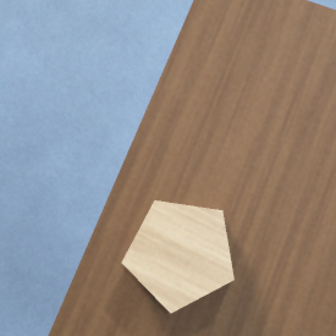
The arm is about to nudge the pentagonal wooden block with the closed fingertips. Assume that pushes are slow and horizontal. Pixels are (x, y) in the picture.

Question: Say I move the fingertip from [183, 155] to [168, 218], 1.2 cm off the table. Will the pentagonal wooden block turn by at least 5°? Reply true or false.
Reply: true
